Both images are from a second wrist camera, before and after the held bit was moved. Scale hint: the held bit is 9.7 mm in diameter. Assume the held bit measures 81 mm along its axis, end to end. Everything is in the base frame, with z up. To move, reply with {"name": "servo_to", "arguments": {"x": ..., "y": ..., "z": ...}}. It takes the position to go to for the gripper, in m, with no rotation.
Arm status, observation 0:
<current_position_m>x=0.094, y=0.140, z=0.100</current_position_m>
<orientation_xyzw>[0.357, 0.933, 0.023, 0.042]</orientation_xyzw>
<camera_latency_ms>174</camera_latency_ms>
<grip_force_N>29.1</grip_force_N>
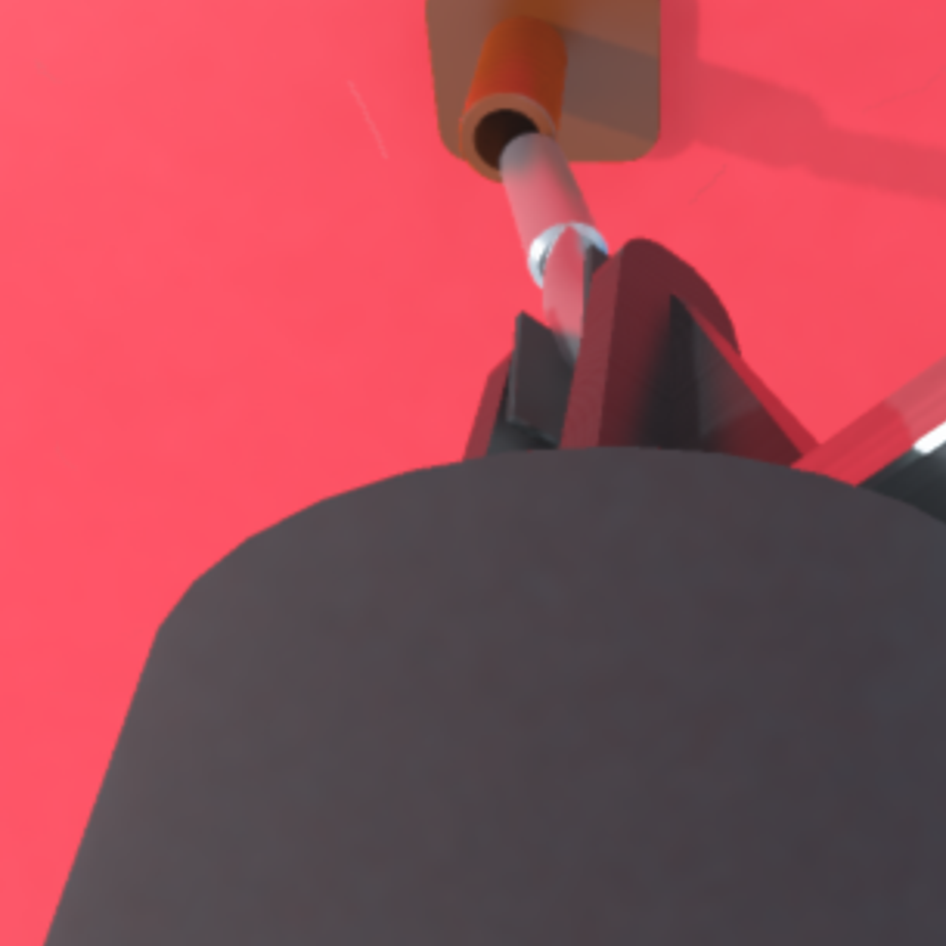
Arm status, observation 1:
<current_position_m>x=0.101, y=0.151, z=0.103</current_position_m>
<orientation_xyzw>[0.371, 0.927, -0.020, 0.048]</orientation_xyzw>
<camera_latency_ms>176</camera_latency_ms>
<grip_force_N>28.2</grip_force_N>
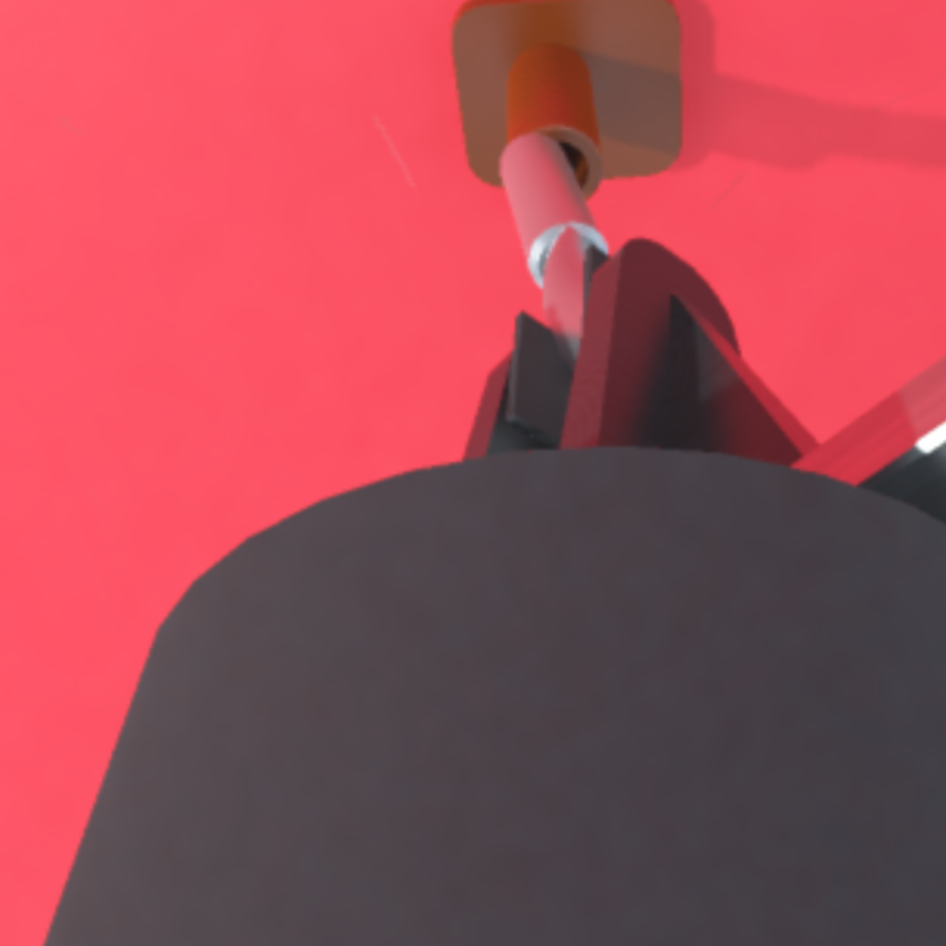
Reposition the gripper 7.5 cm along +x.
{"name": "servo_to", "arguments": {"x": 0.176, "y": 0.151, "z": 0.103}}
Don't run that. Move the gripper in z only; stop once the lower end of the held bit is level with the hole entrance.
{"name": "servo_to", "arguments": {"x": 0.101, "y": 0.151, "z": 0.100}}
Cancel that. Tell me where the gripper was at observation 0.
x=0.094, y=0.140, z=0.100
